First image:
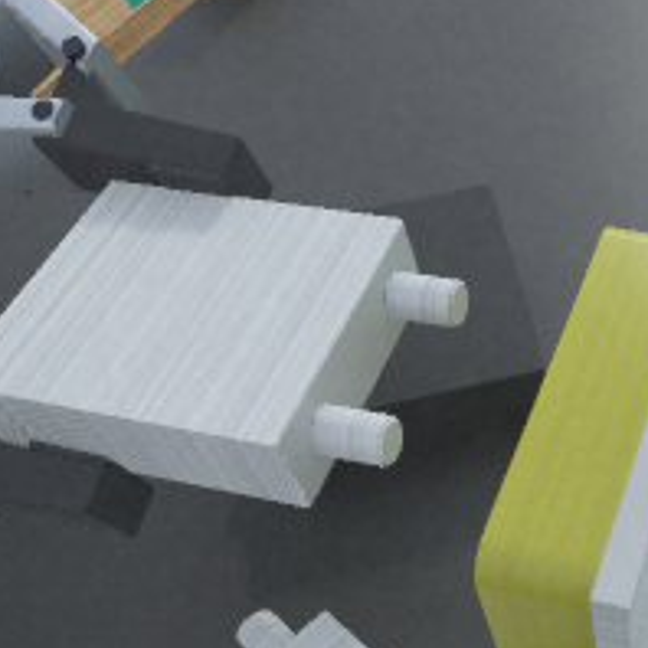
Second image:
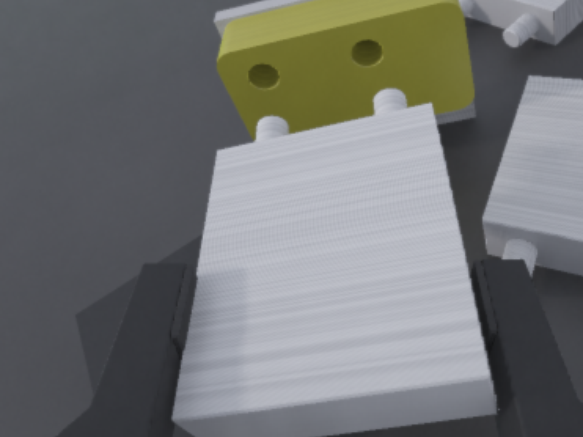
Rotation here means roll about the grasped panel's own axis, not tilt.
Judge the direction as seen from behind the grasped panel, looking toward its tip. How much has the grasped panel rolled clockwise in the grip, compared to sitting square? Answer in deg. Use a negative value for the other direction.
-16.1
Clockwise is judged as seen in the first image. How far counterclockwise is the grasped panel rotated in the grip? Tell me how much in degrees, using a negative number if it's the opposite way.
-16.1
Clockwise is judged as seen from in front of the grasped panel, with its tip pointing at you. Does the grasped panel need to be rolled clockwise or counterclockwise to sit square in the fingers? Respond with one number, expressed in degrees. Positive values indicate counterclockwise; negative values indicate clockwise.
16.1
